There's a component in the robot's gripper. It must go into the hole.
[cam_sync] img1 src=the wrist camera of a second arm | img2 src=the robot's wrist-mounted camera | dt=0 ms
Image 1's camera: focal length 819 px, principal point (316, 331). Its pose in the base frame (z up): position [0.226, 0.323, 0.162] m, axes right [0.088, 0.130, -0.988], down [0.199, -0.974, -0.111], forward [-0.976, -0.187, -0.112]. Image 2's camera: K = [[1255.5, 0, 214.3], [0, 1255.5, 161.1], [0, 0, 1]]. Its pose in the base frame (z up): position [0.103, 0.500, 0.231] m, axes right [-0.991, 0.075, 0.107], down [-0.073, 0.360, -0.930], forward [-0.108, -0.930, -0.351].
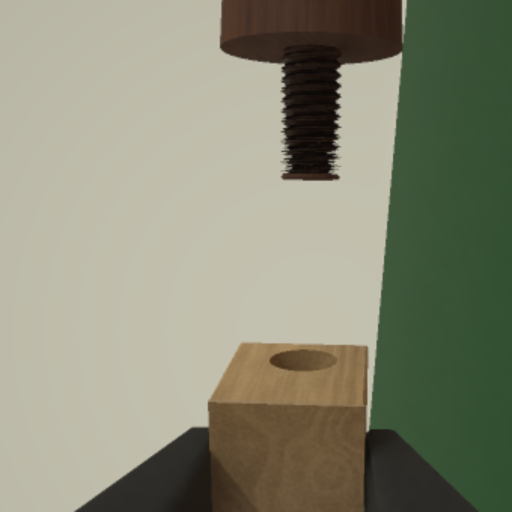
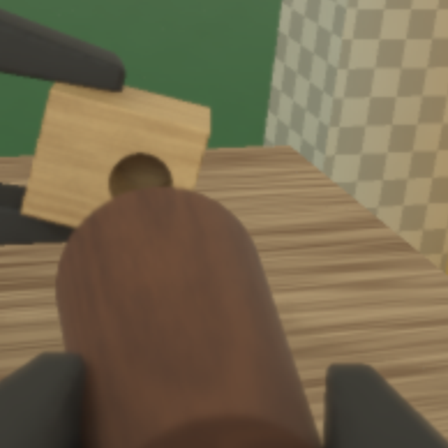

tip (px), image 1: (310, 179)
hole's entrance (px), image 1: (303, 360)
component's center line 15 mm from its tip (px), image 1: (311, 84)
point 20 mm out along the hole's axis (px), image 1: (303, 243)
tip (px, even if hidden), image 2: (148, 241)
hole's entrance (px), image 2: (140, 184)
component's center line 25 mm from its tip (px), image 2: (163, 298)
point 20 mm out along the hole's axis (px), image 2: (134, 213)
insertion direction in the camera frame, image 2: [0.00, -0.22, 0.97]
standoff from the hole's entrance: 30.0 mm
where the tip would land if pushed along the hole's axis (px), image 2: (156, 193)
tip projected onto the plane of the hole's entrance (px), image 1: (310, 354)
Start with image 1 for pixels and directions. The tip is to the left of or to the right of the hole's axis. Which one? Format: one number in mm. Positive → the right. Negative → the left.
1.2
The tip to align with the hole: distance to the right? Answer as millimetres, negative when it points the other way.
-1.2
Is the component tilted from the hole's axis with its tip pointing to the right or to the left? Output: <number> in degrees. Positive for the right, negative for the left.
0
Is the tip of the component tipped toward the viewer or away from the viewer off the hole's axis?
toward
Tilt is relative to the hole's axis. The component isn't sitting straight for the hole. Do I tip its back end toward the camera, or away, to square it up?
Toward
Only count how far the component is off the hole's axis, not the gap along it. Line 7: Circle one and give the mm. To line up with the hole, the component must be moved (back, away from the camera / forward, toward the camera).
Forward, toward the camera, 3.0 mm
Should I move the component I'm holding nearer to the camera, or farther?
I should move it nearer.
